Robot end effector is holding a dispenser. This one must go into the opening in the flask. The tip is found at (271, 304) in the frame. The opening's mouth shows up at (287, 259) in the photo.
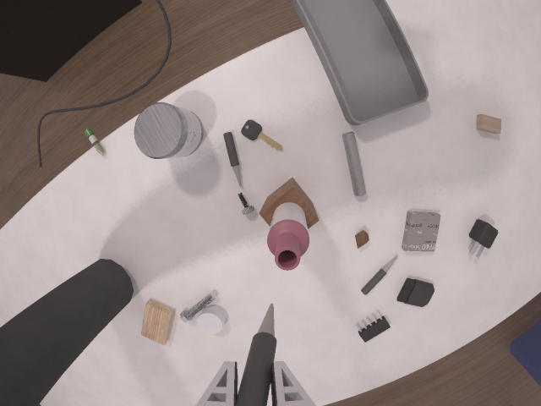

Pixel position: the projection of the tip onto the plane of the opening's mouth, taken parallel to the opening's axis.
(274, 284)
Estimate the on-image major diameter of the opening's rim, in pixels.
19 px
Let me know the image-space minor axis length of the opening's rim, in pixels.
17 px
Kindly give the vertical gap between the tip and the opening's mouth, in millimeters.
22 mm
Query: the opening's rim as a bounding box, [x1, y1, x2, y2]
[277, 250, 296, 267]
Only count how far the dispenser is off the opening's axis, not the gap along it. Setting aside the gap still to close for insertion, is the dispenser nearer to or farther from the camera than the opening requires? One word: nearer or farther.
farther
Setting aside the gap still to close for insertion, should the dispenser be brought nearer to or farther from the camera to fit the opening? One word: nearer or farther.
nearer
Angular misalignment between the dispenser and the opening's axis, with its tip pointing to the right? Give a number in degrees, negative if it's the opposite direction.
+2
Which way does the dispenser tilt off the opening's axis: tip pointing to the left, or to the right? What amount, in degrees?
Right, 2°
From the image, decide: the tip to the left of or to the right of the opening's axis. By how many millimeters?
Left, 6 mm
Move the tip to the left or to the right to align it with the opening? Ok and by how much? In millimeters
Right, 6 mm
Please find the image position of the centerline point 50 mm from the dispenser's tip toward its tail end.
(254, 387)
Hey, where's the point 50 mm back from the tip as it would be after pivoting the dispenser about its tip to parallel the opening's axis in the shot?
(260, 380)
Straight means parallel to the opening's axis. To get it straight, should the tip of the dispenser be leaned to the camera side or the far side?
Lean it 5° to the far side.
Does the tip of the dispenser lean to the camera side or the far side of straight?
It leans to the camera side, by 5°.
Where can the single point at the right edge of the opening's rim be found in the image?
(296, 259)
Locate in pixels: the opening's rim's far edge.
(286, 267)
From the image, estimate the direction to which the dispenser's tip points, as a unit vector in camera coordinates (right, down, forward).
[0.12, -0.25, 0.96]
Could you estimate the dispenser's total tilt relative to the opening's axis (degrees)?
5°
